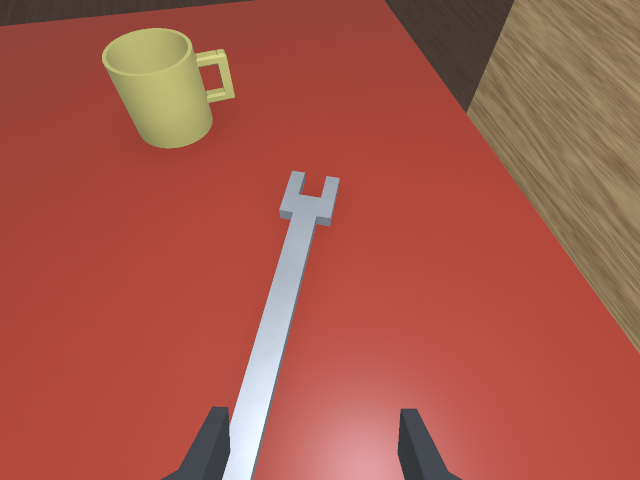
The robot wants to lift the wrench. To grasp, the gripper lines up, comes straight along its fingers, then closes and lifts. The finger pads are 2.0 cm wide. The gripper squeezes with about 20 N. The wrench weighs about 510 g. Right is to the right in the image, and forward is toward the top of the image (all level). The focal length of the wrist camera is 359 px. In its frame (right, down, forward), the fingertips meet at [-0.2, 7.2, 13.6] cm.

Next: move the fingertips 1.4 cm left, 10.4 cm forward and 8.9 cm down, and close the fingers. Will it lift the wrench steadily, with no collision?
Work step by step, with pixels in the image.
Open fingertips: [253, 283] and [339, 284]
Their height above the table: 1.2 cm
Way in: clear.
The fingers overlap it by 0.9 cm from their tips.
Width at the pads: 2.1 cm
Once gripped, the pads press on it about 10° from head-on.
Weight: about 510 g
Center of mass: [287, 283]
The pads can hold that.
Answer: Yes.
